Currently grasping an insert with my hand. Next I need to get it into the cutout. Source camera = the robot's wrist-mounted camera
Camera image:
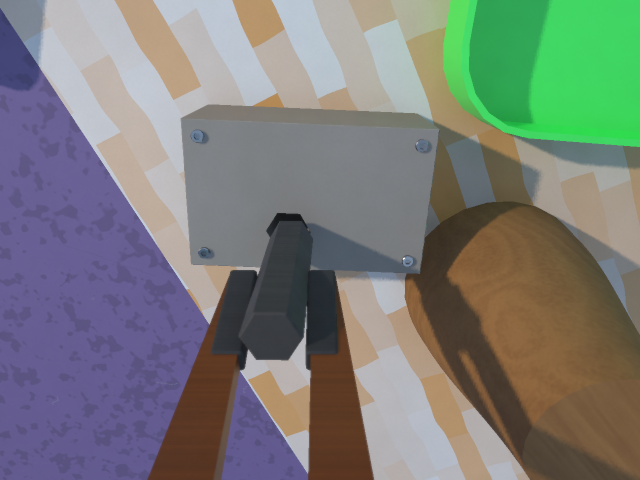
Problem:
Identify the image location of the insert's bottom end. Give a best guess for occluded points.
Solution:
(291, 238)
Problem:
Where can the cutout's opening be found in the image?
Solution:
(288, 231)
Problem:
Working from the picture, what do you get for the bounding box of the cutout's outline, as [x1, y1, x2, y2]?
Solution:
[267, 213, 309, 249]
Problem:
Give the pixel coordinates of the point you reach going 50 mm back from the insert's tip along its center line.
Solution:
(276, 311)
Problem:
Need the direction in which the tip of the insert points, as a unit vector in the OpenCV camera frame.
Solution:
[0.02, -0.38, 0.92]
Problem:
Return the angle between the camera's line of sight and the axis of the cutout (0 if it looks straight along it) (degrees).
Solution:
22 deg
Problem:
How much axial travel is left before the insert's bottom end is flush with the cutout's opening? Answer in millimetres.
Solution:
2.6 mm
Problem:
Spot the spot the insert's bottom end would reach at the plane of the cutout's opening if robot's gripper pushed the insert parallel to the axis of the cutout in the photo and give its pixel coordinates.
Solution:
(291, 235)
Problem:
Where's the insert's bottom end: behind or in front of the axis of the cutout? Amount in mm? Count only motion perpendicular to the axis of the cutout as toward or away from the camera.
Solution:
Behind, 1.2 mm
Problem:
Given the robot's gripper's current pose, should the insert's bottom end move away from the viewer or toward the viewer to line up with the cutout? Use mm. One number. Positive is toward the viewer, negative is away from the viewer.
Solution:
1.2
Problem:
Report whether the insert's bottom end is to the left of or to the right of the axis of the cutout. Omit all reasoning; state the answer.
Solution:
Right
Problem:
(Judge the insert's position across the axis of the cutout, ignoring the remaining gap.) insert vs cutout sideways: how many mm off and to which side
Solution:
1.5 mm, right
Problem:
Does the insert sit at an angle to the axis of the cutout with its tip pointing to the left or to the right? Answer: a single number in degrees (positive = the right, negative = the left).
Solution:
1
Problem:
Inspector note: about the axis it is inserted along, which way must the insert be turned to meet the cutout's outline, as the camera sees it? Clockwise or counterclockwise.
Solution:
clockwise
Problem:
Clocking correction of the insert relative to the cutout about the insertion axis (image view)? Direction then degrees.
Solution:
CW 2 deg
